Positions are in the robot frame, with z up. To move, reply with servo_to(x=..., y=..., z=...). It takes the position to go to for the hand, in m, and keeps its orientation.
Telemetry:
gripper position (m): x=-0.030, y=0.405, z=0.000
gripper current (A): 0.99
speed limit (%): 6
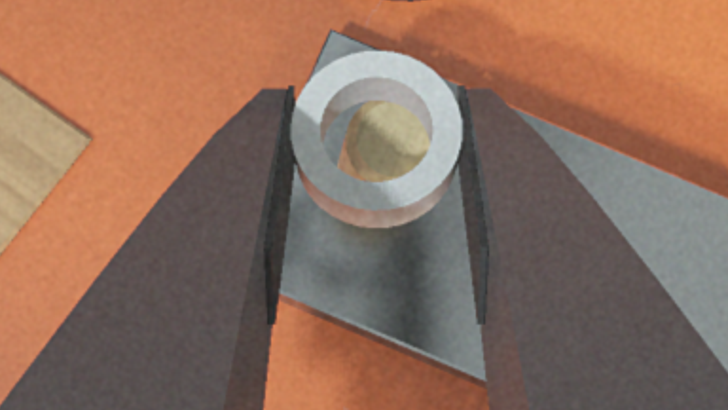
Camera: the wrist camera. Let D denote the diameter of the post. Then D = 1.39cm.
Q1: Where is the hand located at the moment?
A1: x=-0.030, y=0.405, z=0.000
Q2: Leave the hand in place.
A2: servo_to(x=-0.030, y=0.405, z=0.000)
